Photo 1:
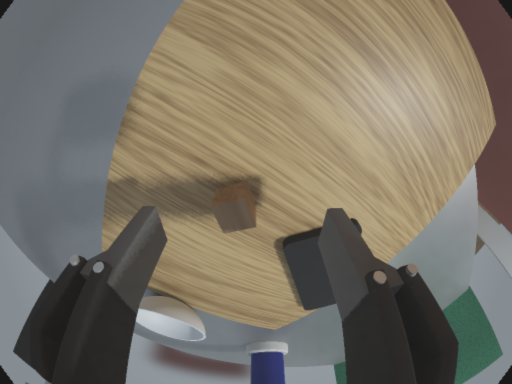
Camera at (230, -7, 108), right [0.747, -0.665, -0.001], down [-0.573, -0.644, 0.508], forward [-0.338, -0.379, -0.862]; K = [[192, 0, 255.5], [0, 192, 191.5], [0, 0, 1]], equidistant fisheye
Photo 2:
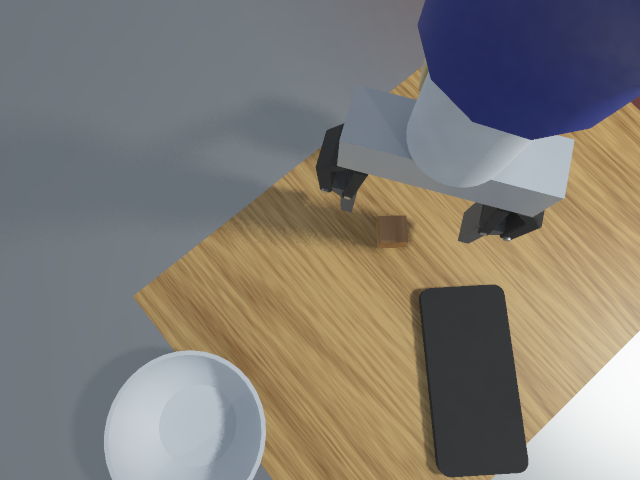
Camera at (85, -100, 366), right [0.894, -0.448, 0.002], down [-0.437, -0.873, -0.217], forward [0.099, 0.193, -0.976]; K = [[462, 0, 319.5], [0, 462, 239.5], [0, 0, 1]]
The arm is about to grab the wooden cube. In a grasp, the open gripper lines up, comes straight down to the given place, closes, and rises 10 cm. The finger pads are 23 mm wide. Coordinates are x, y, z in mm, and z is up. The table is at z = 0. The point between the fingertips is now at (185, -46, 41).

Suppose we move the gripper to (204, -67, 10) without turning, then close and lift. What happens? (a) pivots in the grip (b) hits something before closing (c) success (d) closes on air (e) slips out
b

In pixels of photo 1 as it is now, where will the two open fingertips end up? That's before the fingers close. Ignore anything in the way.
(225, 197) and (348, 197)

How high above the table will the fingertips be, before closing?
10 mm
